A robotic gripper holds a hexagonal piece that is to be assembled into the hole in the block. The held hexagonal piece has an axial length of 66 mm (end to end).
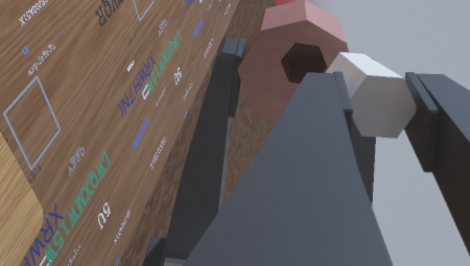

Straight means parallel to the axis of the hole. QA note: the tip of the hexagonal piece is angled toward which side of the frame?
Left
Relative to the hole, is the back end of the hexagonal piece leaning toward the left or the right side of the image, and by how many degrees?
Toward the right side, 3 degrees
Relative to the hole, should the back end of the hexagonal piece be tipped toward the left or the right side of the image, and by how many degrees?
Toward the left side, 3 degrees
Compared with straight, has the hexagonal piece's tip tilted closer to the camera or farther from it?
Farther from the camera.
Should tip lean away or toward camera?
toward
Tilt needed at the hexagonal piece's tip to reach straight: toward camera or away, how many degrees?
Toward, 10°
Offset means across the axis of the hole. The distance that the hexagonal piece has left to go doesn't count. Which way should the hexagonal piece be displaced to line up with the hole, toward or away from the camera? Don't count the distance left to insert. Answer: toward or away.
toward
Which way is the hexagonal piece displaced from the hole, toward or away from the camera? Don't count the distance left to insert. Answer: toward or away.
away
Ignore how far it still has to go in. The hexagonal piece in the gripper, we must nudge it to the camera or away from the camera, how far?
To the camera, 4.1 mm.
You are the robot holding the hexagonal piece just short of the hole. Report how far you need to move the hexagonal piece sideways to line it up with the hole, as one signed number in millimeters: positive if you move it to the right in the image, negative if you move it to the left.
-15.1 mm
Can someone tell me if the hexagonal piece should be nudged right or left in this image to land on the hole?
It should be nudged left.
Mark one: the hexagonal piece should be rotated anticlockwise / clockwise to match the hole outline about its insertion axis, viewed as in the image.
clockwise
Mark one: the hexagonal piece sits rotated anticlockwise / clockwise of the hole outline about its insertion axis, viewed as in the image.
anticlockwise
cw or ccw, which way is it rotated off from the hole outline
ccw
